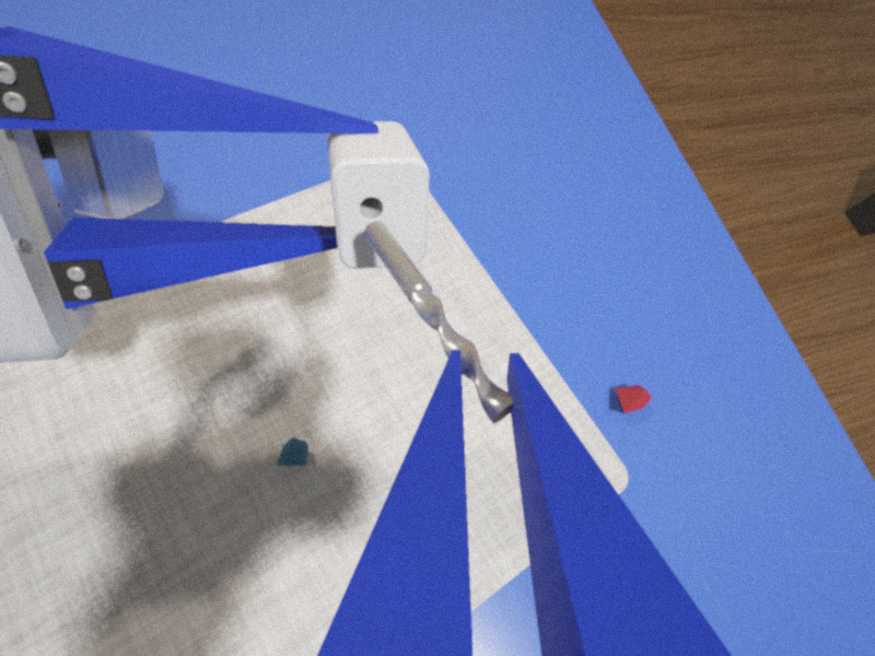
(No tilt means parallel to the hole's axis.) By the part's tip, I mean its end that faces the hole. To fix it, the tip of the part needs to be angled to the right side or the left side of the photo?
It needs to be angled to the right side.
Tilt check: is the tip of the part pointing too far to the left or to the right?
left
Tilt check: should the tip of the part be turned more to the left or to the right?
right
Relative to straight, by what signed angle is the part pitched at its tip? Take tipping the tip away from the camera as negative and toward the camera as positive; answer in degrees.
+11°
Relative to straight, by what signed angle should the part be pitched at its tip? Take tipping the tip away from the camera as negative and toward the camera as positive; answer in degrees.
-11°
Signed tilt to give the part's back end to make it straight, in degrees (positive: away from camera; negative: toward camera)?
-11°
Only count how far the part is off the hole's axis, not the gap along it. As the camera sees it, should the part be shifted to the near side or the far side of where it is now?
the near side
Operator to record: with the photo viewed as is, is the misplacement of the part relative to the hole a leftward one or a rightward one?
Leftward
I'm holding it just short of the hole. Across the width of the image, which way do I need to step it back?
To the right.
